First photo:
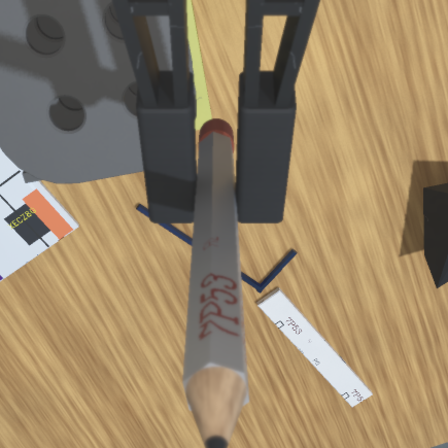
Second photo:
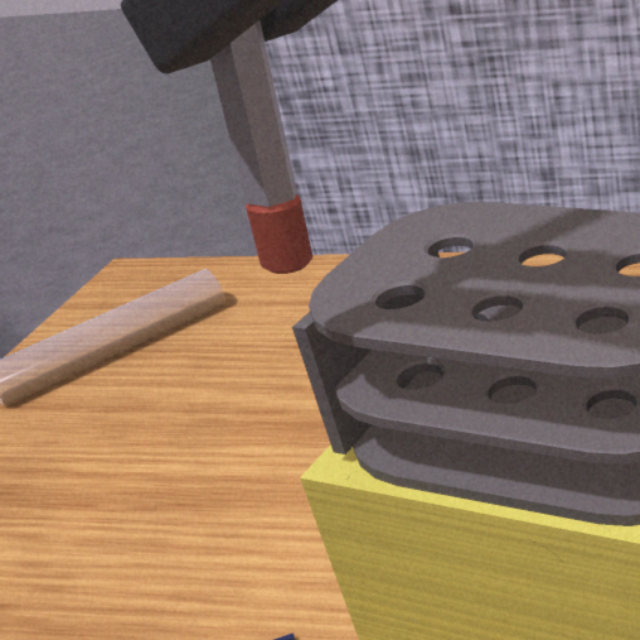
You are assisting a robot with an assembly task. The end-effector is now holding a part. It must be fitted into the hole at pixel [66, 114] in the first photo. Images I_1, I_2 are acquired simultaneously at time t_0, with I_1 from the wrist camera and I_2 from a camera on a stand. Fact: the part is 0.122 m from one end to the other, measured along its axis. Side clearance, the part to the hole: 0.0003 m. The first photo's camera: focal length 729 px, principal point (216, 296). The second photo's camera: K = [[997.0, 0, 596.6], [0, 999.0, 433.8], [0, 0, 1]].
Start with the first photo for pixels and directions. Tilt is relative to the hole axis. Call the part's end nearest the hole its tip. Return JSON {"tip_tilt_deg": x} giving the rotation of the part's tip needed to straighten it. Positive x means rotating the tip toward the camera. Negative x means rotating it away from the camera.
{"tip_tilt_deg": 2}
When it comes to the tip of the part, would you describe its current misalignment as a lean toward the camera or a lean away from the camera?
Away
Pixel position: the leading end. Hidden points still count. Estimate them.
(216, 134)
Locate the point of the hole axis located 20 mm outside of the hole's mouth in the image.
(56, 140)
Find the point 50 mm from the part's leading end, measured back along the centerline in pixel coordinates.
(216, 209)
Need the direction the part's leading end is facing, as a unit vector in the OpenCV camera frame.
[0.00, -0.48, 0.88]
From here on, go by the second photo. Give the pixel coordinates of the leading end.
(287, 265)
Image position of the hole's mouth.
(450, 245)
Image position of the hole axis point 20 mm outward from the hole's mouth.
(430, 149)
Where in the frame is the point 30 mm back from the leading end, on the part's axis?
(245, 83)
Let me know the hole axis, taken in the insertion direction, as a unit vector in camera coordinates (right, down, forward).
[0.10, 0.79, 0.60]
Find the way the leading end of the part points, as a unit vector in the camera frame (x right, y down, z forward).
[0.03, 0.81, 0.58]
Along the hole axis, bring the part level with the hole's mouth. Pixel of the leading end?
(312, 340)
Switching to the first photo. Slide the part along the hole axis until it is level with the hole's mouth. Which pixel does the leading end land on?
(213, 115)
